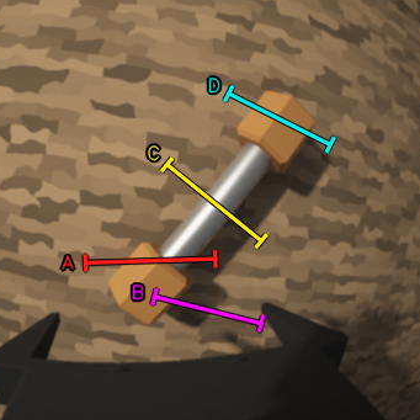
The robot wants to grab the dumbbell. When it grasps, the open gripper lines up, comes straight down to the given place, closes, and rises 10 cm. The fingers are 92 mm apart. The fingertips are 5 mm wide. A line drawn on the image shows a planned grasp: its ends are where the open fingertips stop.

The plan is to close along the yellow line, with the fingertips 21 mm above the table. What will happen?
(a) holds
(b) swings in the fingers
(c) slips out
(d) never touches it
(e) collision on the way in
a
